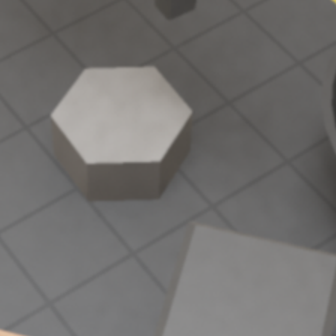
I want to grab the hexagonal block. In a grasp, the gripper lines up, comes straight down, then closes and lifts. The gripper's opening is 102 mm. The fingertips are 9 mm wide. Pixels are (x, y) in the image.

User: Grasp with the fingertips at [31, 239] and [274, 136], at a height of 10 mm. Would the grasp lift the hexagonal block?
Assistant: No.
